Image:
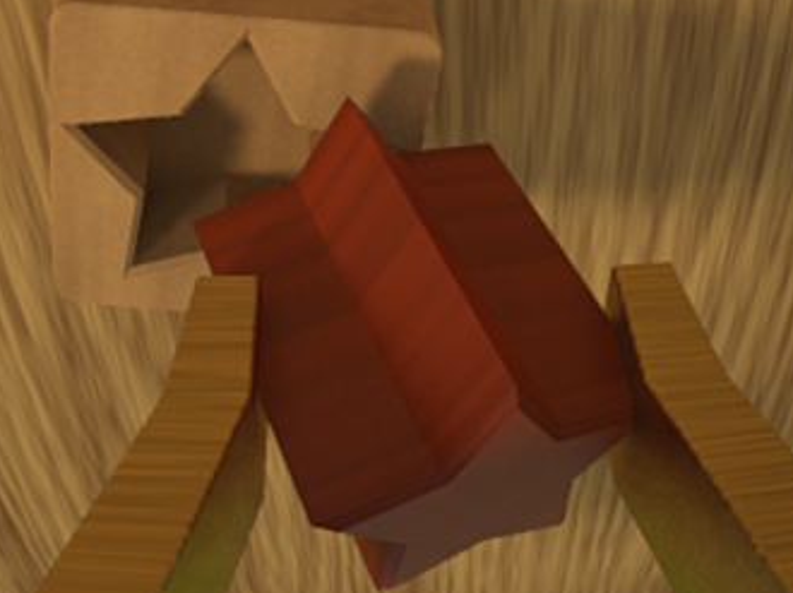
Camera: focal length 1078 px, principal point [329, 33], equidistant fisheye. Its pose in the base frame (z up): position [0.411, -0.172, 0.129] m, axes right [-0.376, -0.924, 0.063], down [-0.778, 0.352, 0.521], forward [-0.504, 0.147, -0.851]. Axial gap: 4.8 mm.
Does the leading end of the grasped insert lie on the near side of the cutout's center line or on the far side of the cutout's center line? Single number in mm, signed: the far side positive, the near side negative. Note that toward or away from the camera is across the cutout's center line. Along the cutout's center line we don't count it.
+1.3

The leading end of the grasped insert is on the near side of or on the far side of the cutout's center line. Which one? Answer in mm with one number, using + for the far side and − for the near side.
+1.3

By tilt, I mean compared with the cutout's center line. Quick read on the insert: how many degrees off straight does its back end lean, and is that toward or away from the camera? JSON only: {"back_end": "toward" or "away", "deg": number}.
{"back_end": "away", "deg": 7}

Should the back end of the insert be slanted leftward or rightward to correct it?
It should be slanted leftward.

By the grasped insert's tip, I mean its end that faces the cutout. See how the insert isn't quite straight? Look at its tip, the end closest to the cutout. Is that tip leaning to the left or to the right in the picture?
Left

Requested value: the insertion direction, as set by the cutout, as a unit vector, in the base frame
[0.00, 0.00, -1.00]

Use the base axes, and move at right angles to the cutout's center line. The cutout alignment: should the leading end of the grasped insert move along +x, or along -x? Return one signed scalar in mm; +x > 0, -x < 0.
+6.3

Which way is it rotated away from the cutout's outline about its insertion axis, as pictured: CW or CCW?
CCW

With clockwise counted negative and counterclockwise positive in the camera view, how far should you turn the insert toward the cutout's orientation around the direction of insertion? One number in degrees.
-9°

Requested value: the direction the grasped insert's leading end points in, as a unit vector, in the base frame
[0.21, 0.22, -0.95]

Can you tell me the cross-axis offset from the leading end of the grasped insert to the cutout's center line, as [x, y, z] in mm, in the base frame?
[6.3, 12.6, 0.0]

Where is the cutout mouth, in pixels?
[232, 183]

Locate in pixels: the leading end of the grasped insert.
[343, 210]

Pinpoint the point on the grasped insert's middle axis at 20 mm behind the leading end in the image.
[404, 329]

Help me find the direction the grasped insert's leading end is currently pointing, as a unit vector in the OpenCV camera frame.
[-0.34, -0.58, 0.74]

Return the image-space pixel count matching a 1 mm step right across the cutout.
7.7

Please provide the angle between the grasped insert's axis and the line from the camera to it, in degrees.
51

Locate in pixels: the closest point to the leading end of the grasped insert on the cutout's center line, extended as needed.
[231, 207]

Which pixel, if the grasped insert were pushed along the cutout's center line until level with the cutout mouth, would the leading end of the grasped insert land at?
[340, 186]
